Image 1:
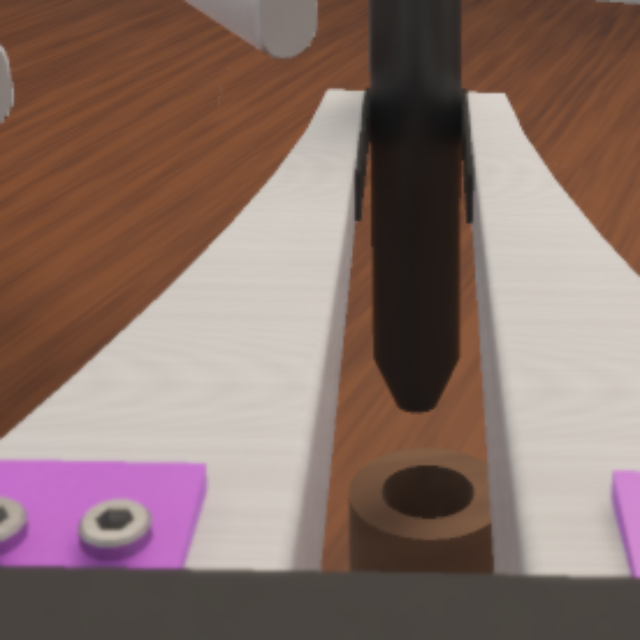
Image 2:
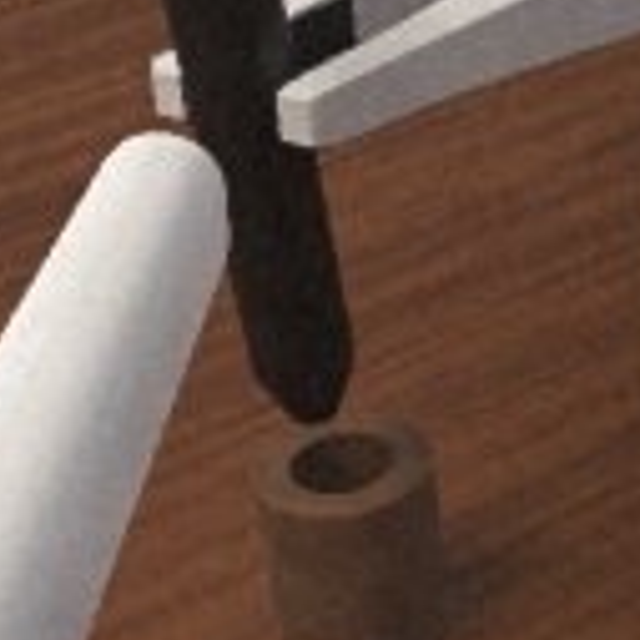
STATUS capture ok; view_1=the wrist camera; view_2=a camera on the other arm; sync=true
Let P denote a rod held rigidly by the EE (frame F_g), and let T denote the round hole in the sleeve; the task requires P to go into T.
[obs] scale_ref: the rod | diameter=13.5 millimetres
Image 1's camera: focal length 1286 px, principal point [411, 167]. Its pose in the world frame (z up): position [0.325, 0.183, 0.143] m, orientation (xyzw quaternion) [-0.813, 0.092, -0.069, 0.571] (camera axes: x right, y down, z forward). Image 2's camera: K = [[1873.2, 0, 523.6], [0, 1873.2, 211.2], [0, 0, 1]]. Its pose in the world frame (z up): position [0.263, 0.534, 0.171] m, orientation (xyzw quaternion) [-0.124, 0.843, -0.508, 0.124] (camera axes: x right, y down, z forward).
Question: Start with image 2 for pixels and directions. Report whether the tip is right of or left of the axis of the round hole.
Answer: Left

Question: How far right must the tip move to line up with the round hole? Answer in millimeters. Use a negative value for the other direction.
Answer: 2.4

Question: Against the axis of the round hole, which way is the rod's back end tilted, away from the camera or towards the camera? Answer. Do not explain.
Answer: Towards

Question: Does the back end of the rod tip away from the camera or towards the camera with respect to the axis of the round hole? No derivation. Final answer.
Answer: Towards

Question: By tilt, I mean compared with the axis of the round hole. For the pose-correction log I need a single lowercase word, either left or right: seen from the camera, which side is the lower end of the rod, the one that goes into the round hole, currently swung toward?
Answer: right

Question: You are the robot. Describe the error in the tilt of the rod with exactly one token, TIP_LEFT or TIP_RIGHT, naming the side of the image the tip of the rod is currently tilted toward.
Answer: TIP_RIGHT

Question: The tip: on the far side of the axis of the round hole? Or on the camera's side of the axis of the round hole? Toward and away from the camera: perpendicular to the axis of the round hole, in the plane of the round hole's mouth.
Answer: Camera's side

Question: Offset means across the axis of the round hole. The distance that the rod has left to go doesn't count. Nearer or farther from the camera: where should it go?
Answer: farther
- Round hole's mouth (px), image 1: [428, 491]
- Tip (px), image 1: [416, 403]
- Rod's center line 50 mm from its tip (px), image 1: [415, 88]
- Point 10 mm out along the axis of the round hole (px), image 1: [428, 434]
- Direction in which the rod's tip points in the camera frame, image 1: [0.00, 0.97, 0.26]
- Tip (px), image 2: [315, 410]
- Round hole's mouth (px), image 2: [342, 462]
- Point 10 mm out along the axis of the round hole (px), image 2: [332, 400]
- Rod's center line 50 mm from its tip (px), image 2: [238, 68]
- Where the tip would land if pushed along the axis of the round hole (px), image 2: [327, 487]
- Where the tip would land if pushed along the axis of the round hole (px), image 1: [416, 471]
